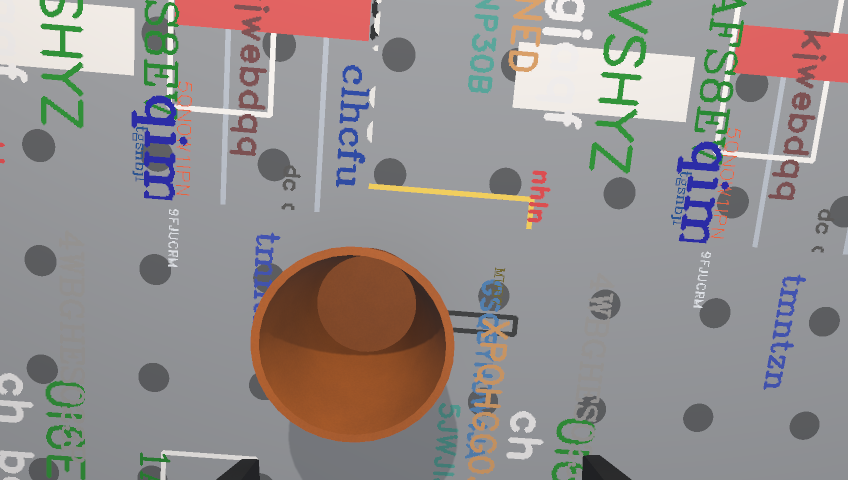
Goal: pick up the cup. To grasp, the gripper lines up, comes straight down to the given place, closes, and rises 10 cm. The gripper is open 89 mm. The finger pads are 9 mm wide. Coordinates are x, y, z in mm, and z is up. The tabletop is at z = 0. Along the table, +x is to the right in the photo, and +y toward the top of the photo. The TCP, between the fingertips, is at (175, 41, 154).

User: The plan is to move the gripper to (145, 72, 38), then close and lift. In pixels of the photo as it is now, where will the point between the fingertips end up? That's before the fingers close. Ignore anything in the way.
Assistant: (352, 273)

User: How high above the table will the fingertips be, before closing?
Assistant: 38 mm

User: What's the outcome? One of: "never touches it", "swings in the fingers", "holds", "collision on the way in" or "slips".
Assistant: holds

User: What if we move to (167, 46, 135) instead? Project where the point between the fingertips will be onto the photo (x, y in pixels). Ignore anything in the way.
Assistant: (393, 422)
